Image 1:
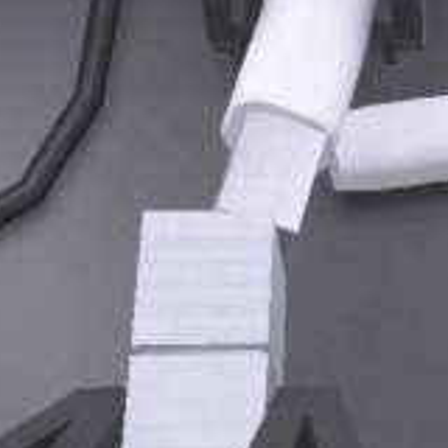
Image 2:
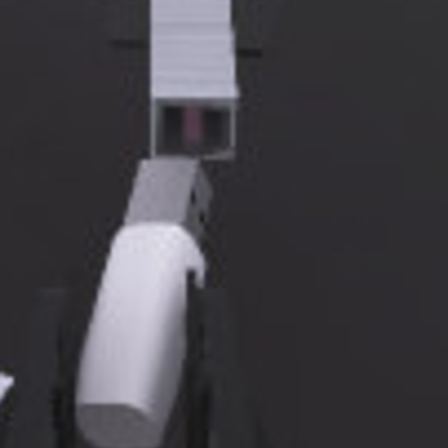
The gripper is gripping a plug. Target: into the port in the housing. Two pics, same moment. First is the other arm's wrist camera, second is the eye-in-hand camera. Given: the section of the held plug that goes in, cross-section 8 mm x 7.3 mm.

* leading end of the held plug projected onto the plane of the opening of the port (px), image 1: [244, 279]
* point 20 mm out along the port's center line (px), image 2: [197, 250]
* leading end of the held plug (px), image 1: [246, 241]
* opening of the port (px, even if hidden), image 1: [217, 250]
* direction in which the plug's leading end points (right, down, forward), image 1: [-0.15, 0.83, -0.54]
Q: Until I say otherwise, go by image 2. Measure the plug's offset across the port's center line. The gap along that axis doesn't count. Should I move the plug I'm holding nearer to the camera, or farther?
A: I should move it nearer.
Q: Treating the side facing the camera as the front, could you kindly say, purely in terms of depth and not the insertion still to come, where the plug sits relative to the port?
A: Behind it
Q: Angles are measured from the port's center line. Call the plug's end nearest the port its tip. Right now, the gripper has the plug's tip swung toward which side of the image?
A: Right
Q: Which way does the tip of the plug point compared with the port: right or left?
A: Right
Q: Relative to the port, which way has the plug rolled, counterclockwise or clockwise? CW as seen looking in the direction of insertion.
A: counterclockwise
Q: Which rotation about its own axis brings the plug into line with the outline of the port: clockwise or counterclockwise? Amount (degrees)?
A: clockwise, 22°
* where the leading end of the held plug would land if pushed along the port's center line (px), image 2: [178, 154]
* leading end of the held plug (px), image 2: [178, 176]
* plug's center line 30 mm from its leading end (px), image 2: [129, 375]
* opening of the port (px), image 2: [193, 129]
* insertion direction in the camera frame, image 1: [0.05, 0.86, -0.51]
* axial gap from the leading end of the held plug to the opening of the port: 4.0 mm
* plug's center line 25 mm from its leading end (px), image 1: [310, 39]
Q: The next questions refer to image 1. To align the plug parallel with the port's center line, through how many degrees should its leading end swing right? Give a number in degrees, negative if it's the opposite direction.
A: +12
